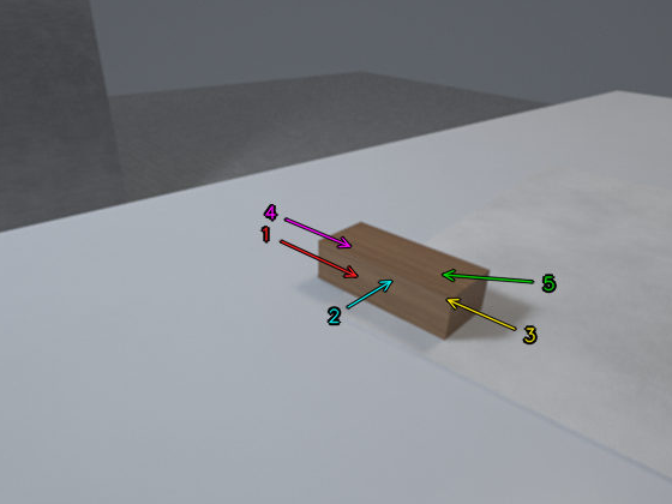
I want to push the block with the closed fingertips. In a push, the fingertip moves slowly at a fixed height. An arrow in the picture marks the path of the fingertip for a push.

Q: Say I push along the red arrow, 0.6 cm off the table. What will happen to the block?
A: It slides, and turns counterclockwise by about 10° (seen from above).
